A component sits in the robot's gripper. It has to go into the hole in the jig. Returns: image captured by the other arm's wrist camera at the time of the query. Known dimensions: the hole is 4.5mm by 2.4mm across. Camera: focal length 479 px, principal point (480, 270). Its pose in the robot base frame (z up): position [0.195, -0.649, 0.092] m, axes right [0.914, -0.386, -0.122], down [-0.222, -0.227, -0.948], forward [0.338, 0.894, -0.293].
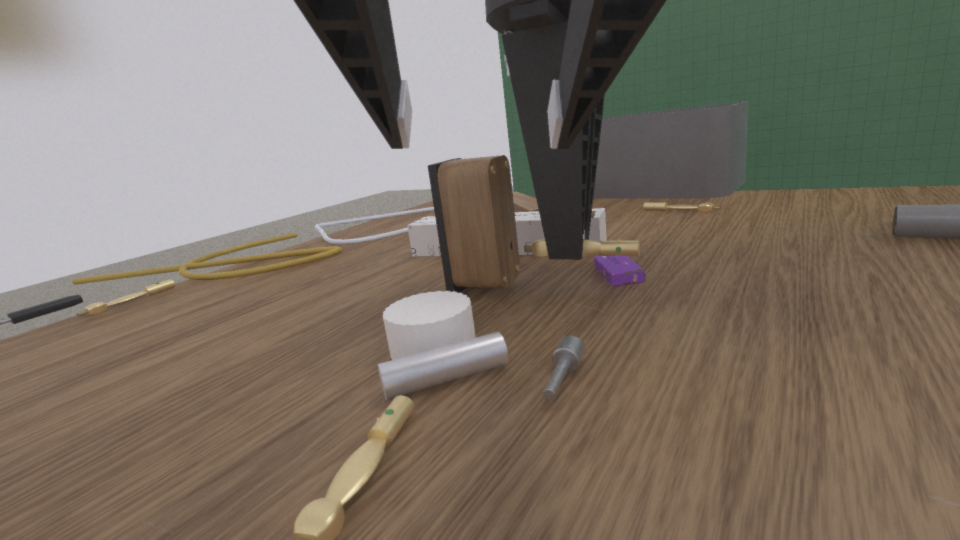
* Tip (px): (524, 248)
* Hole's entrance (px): (511, 246)
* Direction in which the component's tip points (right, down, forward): [-0.90, -0.02, 0.43]
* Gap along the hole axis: 6.5 mm
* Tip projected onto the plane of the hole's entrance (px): (513, 248)
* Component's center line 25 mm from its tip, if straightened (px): (568, 248)
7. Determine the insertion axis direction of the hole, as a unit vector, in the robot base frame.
[-0.68, 0.74, 0.00]
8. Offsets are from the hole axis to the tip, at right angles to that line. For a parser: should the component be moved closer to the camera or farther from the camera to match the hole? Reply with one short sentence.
It should be moved closer to the camera.
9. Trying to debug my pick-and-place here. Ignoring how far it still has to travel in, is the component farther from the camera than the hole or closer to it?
Farther
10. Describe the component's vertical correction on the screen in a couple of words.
Move it up
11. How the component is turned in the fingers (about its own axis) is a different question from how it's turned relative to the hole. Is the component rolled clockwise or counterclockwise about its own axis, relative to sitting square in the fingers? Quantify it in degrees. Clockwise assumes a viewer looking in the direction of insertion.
Unclear from this view: probably between 11° clockwise and 54° counterclockwise. A closer look or another angle would help.
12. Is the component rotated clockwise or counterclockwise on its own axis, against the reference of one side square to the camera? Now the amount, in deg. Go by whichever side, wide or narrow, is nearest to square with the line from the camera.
Hard to tell from this view: somewhere between 43° clockwise and 22° counterclockwise. A closer look or another angle would help.
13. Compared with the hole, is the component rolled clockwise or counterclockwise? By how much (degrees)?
Hard to tell from this view: probably between 47° clockwise and 18° counterclockwise. A closer look or another angle would help.
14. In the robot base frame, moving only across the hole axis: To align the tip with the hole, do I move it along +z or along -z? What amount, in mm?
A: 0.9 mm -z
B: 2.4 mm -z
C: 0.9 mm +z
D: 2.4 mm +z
D
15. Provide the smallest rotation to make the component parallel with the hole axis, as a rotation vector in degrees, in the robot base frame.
[0, 0, 0]
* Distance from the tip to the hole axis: 4.0 mm
